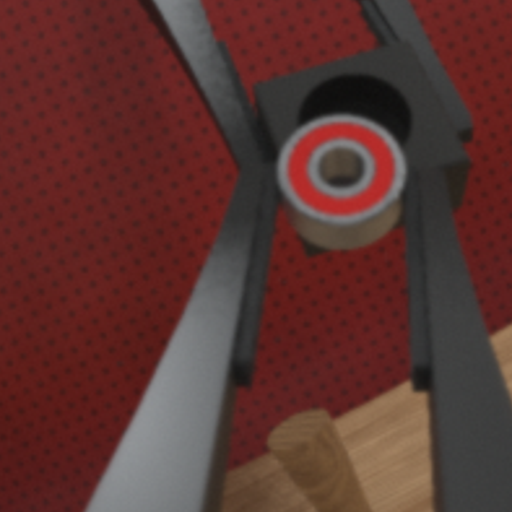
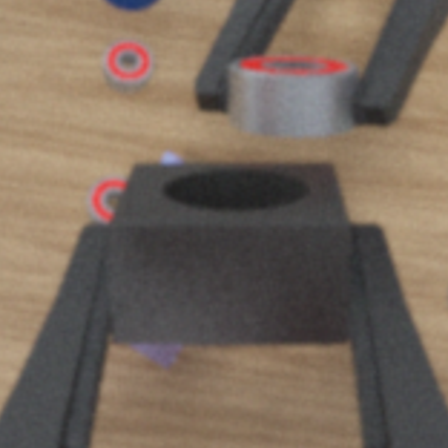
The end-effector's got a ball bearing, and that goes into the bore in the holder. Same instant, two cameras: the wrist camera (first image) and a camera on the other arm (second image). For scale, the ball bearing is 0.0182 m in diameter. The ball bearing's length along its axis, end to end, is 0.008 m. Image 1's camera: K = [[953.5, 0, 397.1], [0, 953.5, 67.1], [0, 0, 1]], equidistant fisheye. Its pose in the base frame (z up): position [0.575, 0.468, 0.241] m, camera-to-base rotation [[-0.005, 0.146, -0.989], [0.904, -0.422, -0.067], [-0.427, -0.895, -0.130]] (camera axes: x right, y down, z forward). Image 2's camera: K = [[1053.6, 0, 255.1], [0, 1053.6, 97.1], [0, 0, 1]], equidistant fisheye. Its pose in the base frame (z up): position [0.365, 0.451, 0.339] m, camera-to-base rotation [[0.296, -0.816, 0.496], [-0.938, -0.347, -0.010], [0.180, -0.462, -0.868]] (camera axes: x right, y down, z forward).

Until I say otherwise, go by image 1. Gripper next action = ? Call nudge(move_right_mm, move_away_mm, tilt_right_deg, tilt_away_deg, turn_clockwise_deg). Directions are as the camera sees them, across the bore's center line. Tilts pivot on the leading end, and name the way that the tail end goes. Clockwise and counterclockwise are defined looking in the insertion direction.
nudge(2.1, 17.1, 0, 1, 0)
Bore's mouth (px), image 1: (354, 119)
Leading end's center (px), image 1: (342, 194)
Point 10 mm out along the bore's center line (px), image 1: (355, 83)
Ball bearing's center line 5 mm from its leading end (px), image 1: (341, 178)
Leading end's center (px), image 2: (292, 123)
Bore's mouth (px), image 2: (235, 189)
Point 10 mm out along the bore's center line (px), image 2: (235, 112)
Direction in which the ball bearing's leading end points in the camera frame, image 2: [-0.01, 0.98, 0.18]
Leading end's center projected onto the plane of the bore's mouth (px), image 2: (292, 158)
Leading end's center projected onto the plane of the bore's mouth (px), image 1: (342, 211)
